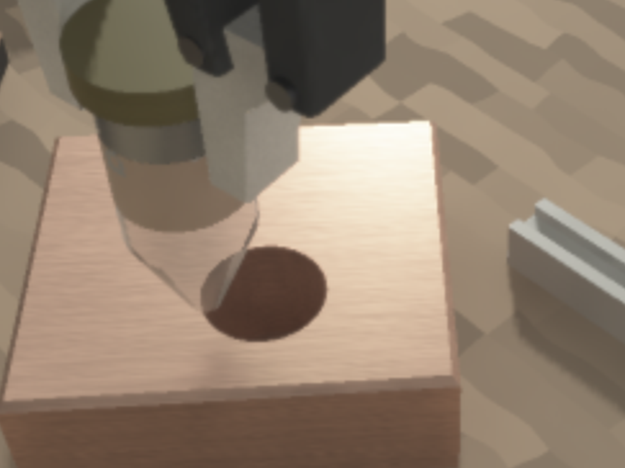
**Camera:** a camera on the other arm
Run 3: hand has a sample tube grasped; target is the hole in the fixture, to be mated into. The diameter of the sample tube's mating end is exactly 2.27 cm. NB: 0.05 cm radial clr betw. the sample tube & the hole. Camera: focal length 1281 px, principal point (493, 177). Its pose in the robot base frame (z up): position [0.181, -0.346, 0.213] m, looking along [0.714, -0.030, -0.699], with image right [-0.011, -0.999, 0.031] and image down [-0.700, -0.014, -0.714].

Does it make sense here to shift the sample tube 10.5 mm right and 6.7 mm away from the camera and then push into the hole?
Yes. It's already straight, so go ahead.
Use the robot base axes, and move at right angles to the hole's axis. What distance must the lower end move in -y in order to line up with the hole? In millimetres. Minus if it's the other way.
8.5
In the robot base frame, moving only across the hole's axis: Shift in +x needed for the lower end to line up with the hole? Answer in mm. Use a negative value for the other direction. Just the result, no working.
9.1
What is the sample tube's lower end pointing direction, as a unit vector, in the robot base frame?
[-0.01, 0.00, -1.00]
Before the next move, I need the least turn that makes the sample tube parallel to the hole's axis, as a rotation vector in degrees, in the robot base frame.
[0, 0, 0]
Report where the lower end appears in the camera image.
(205, 300)
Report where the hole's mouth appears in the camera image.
(264, 292)
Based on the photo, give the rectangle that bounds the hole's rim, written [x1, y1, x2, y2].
[200, 246, 326, 342]
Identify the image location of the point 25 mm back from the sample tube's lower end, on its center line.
(187, 201)
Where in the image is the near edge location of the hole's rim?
(273, 340)
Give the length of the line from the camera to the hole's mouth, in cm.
24.6 cm
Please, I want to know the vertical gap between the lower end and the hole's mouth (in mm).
8.4
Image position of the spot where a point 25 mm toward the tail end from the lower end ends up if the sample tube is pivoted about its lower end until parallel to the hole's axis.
(186, 201)
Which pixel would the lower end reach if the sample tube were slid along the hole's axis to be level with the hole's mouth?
(211, 329)
